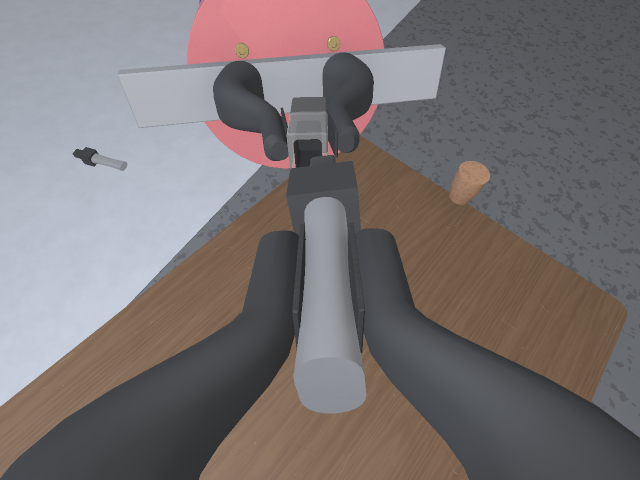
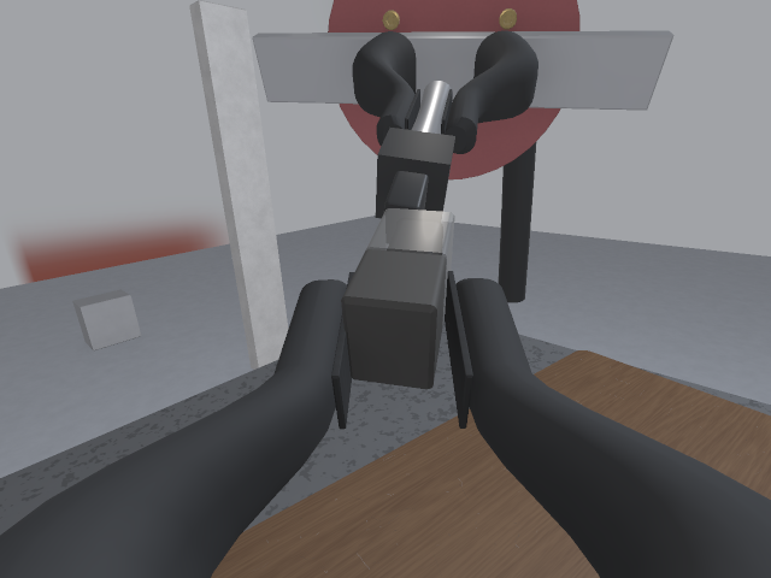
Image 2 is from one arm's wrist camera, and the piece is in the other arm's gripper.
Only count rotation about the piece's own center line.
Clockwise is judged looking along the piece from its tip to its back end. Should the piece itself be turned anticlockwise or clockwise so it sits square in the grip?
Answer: Anticlockwise
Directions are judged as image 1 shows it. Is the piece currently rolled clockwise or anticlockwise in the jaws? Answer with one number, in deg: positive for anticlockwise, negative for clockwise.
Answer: 6
